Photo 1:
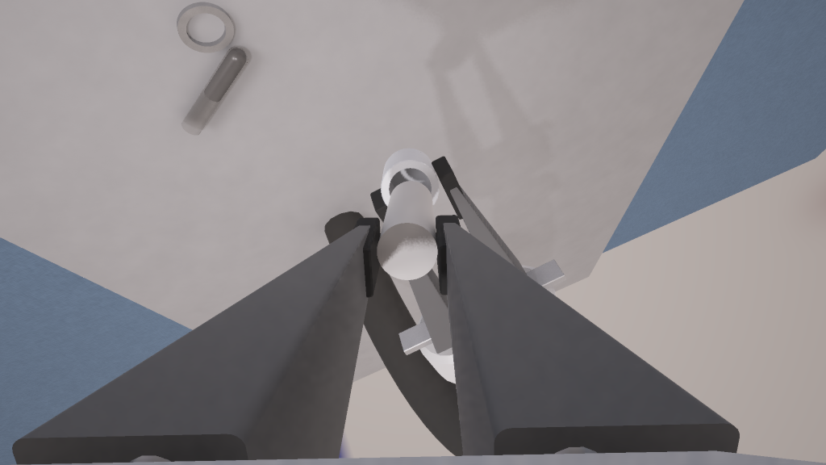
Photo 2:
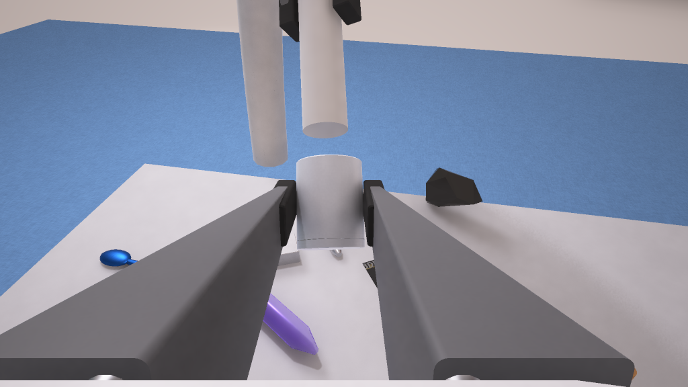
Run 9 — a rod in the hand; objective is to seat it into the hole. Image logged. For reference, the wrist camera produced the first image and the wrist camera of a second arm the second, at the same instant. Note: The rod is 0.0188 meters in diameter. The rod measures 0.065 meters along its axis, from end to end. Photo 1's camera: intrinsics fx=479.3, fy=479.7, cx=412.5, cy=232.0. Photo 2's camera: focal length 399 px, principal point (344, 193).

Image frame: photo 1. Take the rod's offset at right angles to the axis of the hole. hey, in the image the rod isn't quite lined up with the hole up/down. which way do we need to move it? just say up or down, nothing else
up
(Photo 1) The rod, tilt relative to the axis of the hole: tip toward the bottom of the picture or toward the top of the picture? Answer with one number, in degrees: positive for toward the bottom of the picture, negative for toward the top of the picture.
1
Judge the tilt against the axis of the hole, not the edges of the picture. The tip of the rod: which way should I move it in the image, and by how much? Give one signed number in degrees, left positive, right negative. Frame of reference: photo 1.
2°
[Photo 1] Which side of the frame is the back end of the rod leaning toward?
Left
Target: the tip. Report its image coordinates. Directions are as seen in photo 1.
(411, 202)
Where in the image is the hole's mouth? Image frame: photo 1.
(410, 189)
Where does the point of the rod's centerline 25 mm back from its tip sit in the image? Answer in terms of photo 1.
(409, 217)
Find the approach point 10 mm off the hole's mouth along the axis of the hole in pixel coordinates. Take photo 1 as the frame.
(410, 194)
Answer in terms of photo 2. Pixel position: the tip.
(325, 130)
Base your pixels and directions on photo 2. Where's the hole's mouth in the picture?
(329, 162)
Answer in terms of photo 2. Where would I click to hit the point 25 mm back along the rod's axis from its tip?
(322, 75)
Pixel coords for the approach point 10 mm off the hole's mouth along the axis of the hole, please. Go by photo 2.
(328, 139)
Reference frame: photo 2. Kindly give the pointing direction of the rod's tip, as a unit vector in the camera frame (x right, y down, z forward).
[0.05, 0.98, -0.20]
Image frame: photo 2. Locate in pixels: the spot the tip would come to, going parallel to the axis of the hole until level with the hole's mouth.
(326, 161)
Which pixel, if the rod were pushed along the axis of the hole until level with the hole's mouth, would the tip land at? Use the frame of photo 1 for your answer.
(410, 194)
